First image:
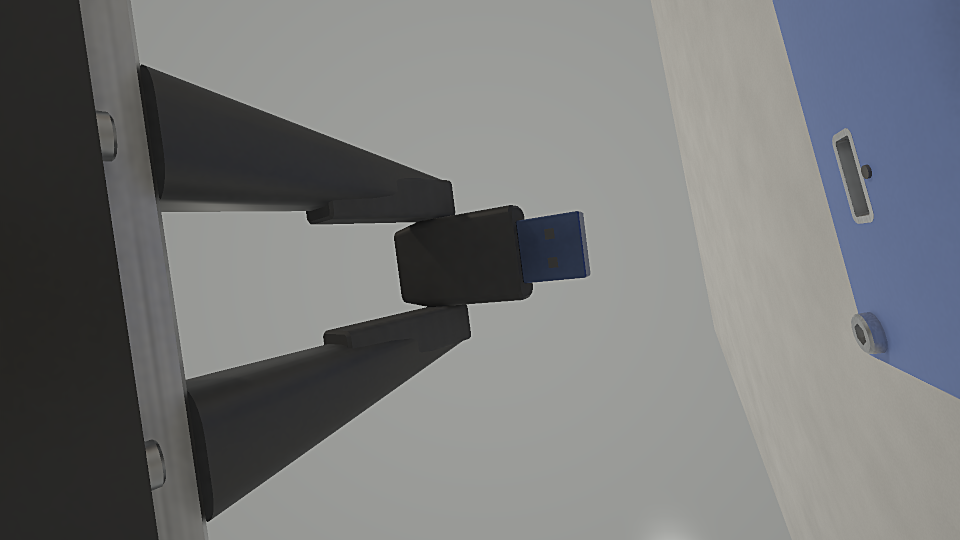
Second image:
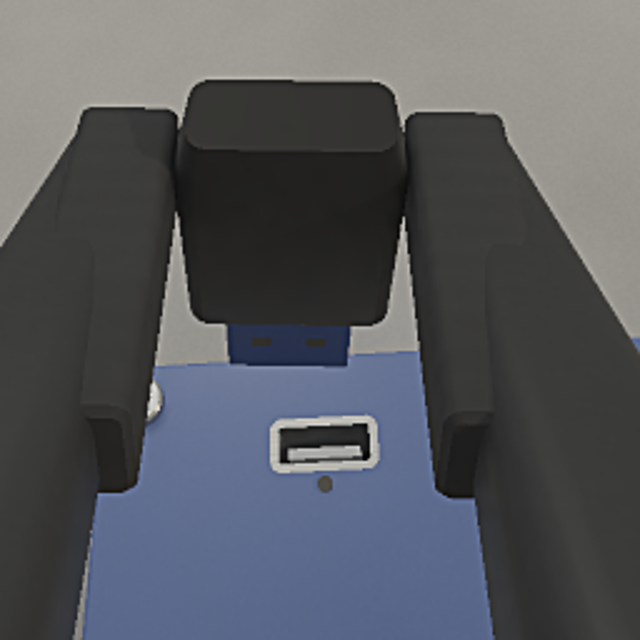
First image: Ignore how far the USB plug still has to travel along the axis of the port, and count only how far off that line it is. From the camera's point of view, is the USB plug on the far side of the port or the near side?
The near side
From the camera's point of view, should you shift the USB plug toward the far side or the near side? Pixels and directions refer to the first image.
The far side
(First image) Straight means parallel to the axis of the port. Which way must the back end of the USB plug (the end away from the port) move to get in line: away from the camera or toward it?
Toward it
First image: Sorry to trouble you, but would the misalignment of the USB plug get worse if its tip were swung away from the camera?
No
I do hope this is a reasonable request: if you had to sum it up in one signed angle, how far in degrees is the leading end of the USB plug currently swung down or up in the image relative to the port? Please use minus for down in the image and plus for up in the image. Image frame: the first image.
-7°
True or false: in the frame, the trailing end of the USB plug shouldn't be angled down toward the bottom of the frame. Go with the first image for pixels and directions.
False
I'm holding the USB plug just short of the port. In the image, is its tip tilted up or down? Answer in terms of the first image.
Down
